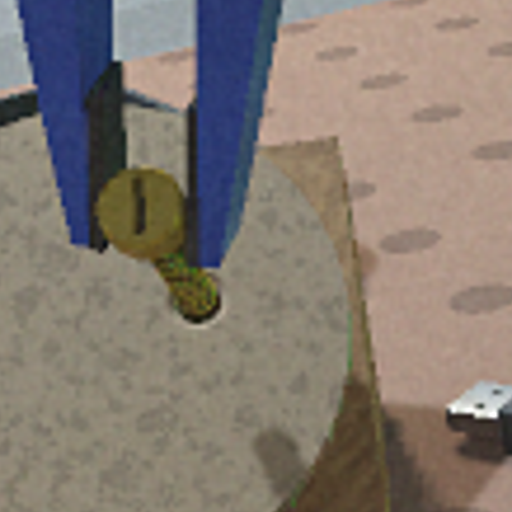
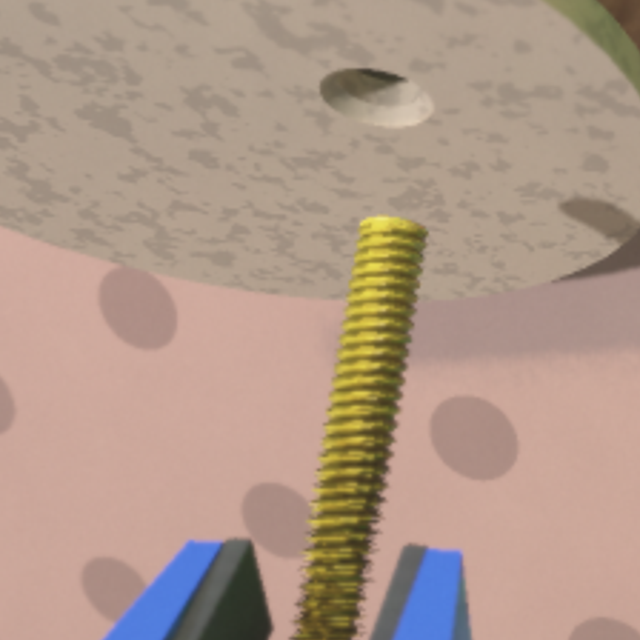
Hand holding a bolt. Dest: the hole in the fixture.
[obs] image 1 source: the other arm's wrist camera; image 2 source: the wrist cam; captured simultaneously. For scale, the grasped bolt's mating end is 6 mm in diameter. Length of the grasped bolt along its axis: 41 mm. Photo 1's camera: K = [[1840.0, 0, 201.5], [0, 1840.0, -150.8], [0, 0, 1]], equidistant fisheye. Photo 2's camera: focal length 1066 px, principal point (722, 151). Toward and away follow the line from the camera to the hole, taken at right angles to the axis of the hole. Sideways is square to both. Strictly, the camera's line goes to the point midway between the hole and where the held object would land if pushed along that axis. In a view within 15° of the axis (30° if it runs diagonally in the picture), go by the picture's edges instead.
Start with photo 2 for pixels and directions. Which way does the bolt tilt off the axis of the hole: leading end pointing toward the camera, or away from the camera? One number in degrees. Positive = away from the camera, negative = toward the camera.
-5
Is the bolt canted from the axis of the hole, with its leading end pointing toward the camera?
yes
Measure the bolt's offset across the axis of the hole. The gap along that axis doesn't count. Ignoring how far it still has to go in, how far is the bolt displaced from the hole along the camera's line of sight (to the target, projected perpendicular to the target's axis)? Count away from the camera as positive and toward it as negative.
+2 mm
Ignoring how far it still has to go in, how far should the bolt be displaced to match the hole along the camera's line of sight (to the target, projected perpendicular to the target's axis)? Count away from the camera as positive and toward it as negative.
-2 mm
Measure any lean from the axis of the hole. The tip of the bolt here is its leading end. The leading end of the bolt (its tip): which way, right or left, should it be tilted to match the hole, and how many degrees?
Right, 2°
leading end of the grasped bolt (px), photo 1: (197, 296)
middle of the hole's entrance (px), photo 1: (197, 299)
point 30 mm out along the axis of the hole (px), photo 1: (163, 219)
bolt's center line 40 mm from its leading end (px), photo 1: (140, 207)
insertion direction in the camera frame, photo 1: [0.16, 0.59, 0.80]
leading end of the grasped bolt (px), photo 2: (394, 226)
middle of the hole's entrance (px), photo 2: (376, 98)
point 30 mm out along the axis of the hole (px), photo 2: (301, 437)
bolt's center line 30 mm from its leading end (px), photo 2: (331, 601)
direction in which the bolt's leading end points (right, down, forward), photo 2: [0.04, -0.92, 0.40]
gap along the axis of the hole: 11 mm
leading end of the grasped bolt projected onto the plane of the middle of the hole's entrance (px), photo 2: (416, 120)
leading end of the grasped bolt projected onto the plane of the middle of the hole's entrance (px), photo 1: (209, 323)
